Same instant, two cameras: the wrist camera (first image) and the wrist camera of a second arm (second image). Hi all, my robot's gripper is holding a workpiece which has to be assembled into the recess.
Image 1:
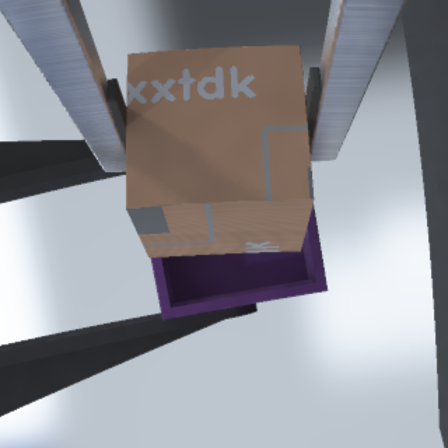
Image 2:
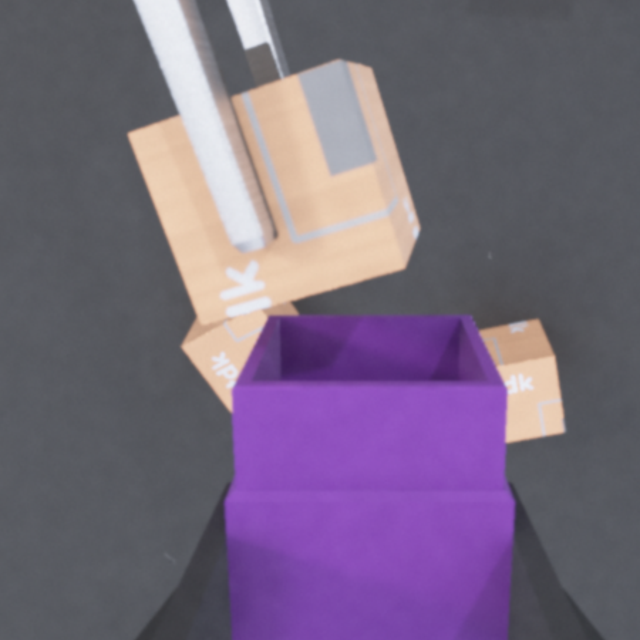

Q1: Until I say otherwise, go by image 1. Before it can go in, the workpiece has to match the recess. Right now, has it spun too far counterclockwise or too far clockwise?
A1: clockwise
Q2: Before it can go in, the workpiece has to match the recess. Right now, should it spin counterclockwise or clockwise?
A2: counterclockwise
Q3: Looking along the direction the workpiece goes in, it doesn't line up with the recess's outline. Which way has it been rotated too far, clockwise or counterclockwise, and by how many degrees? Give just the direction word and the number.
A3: clockwise 8
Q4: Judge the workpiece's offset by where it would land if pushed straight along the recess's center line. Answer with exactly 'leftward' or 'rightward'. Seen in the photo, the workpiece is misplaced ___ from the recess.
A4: leftward
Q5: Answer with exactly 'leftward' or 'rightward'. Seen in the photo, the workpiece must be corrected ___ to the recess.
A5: rightward
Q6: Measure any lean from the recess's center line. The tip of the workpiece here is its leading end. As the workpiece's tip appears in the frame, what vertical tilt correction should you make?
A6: Tip tilted up
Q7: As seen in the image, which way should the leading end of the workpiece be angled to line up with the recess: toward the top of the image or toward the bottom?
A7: top
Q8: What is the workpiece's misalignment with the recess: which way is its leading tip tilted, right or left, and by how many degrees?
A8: Right, 2 degrees
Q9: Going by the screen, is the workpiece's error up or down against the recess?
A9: The error is up on the screen.
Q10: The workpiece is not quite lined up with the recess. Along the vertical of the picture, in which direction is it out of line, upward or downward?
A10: Upward
